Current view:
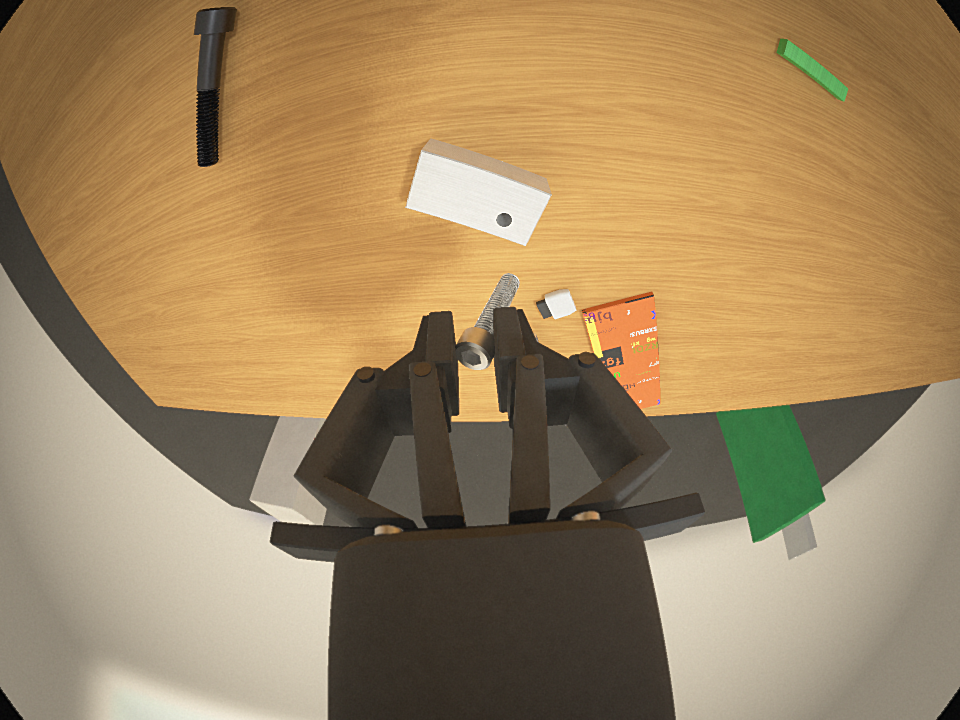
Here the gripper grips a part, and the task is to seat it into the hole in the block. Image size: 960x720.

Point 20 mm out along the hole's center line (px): (504, 237)

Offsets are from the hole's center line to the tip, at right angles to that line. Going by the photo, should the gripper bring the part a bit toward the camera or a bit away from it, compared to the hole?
A bit away from the camera, 4.5 mm.

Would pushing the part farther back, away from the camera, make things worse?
No
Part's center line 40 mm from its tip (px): (474, 352)
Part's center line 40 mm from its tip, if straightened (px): (511, 356)
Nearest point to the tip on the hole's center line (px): (504, 290)
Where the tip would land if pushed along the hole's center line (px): (508, 212)
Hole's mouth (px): (504, 220)

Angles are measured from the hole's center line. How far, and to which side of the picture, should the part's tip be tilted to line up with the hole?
17° to the left
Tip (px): (510, 281)
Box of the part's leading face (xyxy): [501, 272, 519, 289]
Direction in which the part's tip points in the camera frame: [0.34, -0.71, 0.62]
